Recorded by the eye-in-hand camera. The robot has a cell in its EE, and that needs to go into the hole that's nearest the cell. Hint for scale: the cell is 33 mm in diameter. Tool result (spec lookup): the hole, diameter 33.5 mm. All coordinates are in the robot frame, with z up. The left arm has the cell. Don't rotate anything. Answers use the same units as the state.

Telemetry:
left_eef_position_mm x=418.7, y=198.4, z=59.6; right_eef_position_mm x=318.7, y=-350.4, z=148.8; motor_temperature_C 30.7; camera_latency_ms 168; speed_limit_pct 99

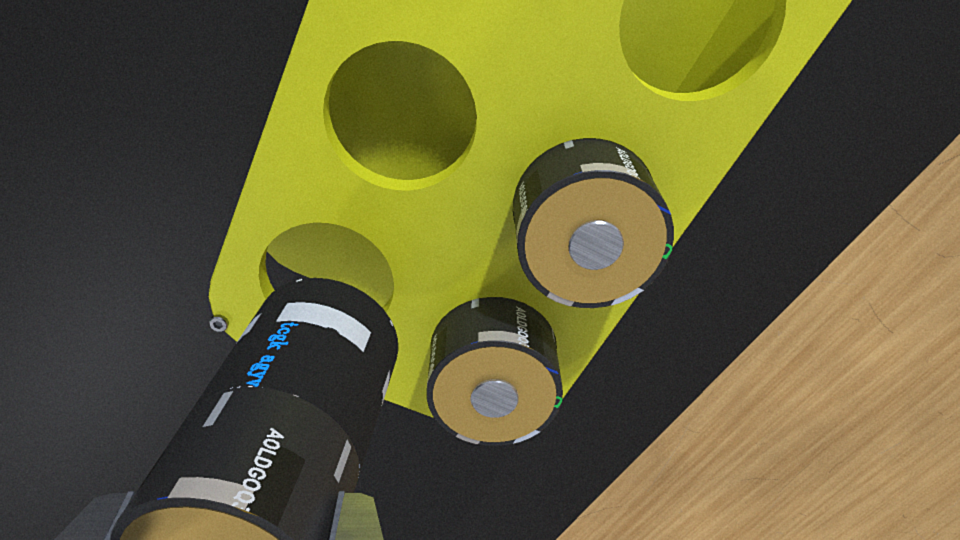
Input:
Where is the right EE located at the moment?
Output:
x=318.7, y=-350.4, z=148.8
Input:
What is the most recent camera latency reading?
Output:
168 ms
